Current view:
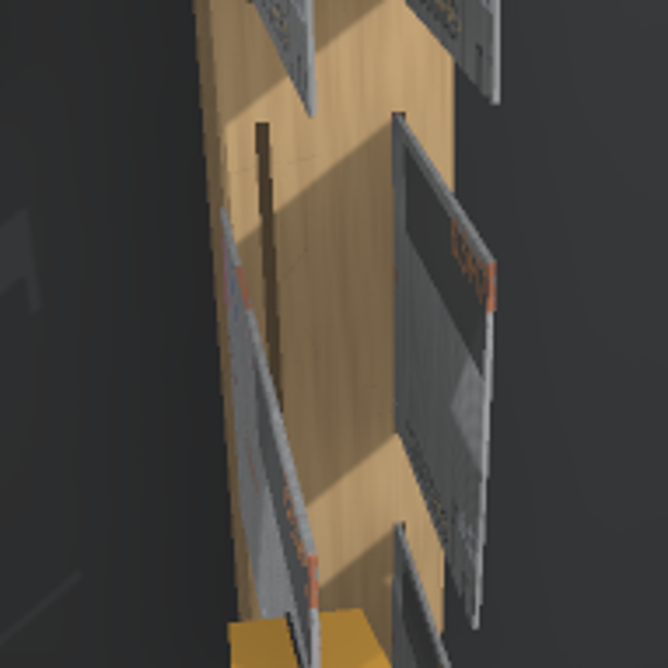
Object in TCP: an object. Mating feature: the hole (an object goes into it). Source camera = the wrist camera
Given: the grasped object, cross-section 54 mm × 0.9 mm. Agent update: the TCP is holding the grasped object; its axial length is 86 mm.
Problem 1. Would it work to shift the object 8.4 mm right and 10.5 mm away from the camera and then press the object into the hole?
No. That move goes the wrong way. Shift the object 8.4 mm right and 10.5 mm toward the camera. Then slide it straight in.
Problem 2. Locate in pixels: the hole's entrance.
(270, 293)
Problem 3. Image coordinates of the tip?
(233, 368)
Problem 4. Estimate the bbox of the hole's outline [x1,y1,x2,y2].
[254, 123, 284, 444]
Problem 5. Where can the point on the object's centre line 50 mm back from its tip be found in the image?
(275, 558)
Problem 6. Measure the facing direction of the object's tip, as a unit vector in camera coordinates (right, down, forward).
[-0.10, -0.58, 0.81]
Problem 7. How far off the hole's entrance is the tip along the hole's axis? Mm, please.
1.1 mm
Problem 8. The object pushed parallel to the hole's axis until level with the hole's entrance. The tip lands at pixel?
(233, 364)
